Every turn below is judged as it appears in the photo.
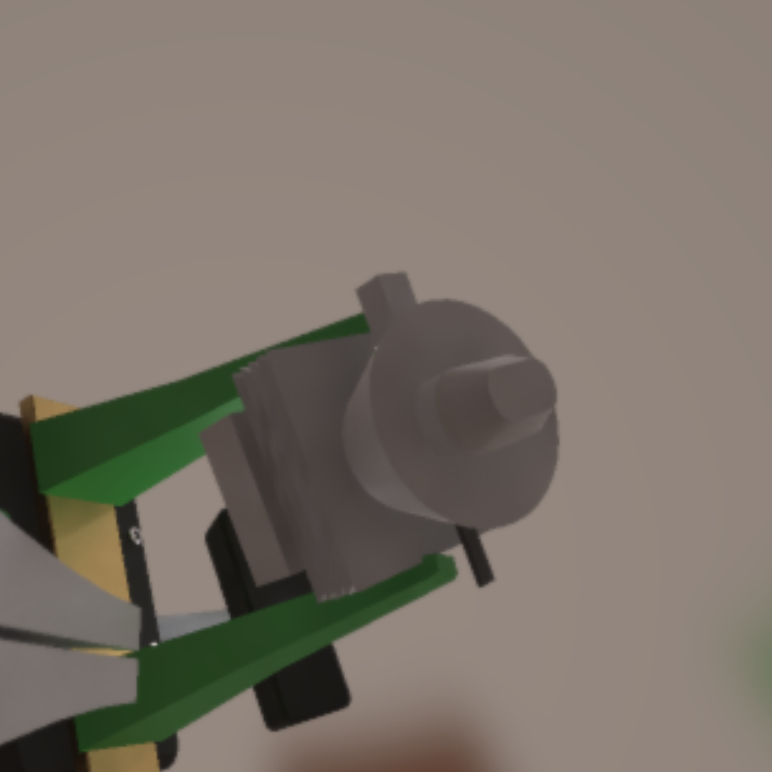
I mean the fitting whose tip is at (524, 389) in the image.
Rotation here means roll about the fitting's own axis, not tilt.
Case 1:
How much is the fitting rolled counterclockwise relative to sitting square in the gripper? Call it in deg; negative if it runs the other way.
16.1
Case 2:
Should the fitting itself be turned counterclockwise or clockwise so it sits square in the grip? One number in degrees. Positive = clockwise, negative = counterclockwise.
16.1
